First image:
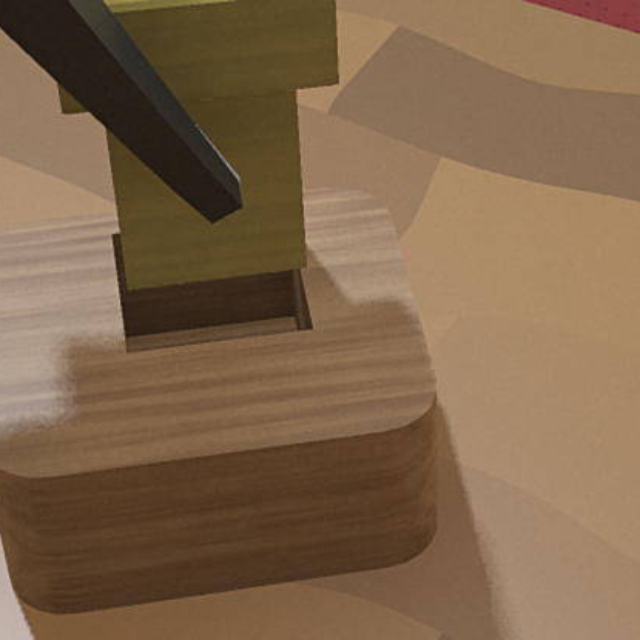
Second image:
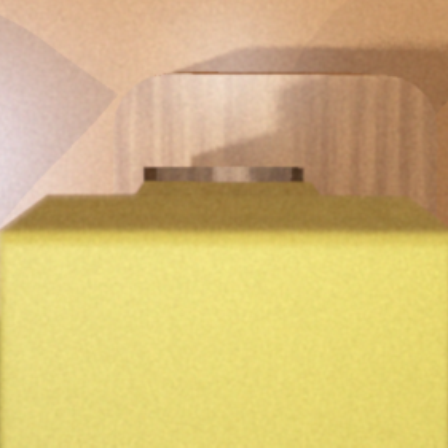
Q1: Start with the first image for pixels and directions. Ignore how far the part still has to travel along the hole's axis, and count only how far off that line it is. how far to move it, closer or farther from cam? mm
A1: farther, 1 mm

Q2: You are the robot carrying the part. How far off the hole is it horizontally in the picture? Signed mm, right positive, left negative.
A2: +1 mm
